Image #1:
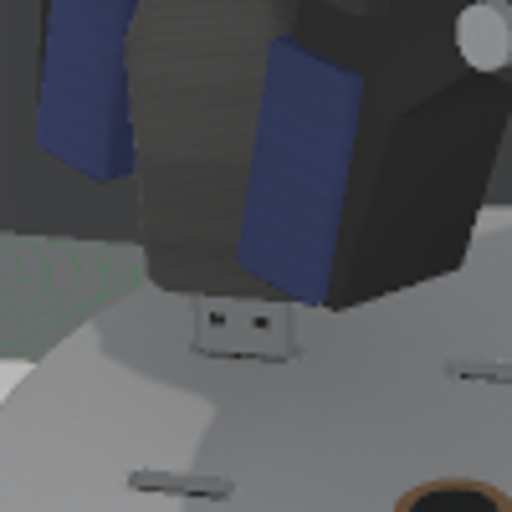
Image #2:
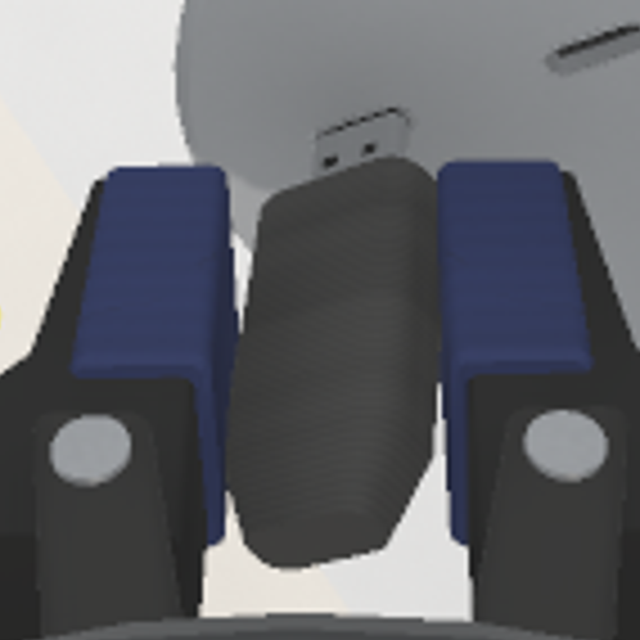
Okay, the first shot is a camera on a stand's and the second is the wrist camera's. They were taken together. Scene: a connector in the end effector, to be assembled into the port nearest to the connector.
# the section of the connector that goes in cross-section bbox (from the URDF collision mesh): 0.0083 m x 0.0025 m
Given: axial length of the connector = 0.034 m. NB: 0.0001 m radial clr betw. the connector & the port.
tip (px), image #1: [245, 347]
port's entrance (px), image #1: [246, 349]
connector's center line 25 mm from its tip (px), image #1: [224, 74]
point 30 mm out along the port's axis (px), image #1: [219, 18]
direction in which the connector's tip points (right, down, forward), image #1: [0.12, 0.86, 0.50]
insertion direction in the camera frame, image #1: [0.12, 0.86, 0.50]
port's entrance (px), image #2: [362, 130]
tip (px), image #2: [361, 132]
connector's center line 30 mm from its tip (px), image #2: [322, 480]
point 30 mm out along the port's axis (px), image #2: [323, 478]
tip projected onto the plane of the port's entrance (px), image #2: [362, 130]
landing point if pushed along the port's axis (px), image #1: [245, 349]
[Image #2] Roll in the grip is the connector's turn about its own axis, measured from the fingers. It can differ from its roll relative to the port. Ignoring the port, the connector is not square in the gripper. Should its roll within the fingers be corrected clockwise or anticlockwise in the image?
Clockwise
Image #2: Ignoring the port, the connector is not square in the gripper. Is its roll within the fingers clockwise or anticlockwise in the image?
Anticlockwise
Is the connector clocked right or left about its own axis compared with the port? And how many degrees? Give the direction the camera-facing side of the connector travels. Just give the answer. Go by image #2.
0°
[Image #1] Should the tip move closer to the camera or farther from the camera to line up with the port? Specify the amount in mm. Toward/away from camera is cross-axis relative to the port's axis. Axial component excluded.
0 mm
